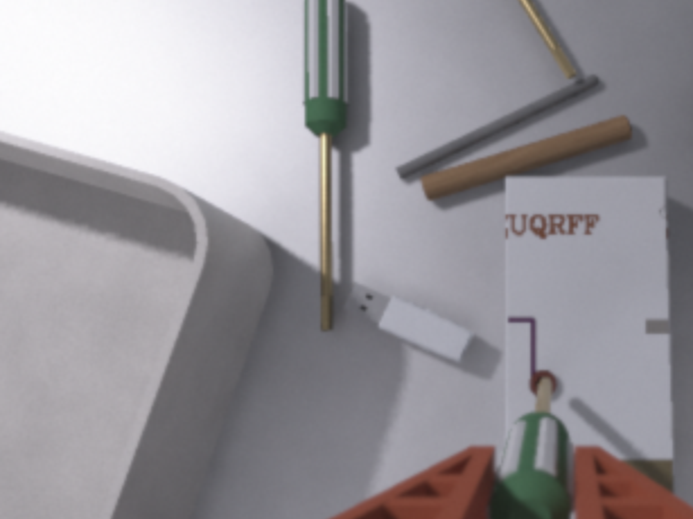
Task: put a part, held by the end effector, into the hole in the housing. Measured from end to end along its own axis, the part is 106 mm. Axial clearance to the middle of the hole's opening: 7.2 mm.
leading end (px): [545, 384]
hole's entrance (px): [543, 383]
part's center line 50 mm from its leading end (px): [540, 428]
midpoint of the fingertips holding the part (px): [534, 470]
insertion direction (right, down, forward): [-0.04, 0.18, 0.98]
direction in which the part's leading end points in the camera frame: [0.00, 0.00, 1.00]
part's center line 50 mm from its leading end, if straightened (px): [549, 384]
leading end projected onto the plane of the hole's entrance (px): [545, 384]
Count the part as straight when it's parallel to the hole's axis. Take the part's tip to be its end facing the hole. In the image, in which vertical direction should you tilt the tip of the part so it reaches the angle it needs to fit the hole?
Down
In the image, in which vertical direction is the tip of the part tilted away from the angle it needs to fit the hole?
Up
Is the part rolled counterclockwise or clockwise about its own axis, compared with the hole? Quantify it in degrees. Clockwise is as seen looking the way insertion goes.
Unclear from this view: probably between 36.0° clockwise and 4.0° counterclockwise. A closer look or another angle would help.
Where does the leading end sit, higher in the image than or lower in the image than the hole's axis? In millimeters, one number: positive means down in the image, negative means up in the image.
0.0
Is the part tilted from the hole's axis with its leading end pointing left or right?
right
